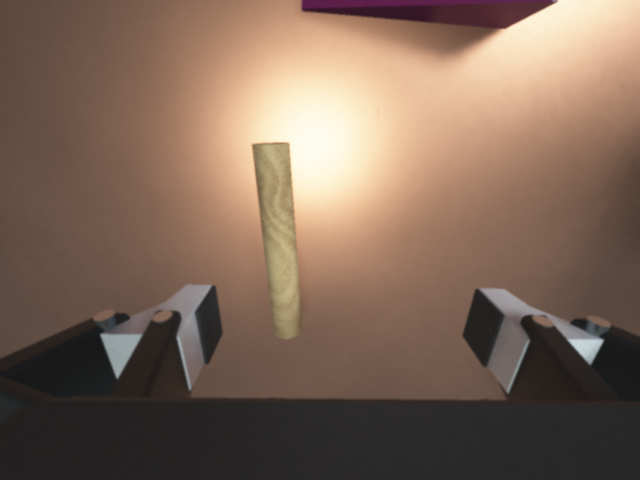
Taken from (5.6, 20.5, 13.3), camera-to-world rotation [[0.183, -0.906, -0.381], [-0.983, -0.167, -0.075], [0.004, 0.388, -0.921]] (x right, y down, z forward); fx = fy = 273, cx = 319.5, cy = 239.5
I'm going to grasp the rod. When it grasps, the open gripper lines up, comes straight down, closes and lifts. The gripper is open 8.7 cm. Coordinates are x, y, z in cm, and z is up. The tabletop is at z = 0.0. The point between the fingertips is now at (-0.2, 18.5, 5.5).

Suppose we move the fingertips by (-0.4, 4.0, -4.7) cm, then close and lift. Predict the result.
It's held firmly, and lifts cleanly.

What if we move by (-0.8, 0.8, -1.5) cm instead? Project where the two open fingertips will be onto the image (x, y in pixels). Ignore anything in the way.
(211, 300) and (424, 303)

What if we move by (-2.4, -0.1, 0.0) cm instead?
(218, 360) and (445, 362)

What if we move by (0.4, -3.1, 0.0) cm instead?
(308, 314) and (553, 317)

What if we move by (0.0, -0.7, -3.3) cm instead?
(259, 267) and (446, 270)
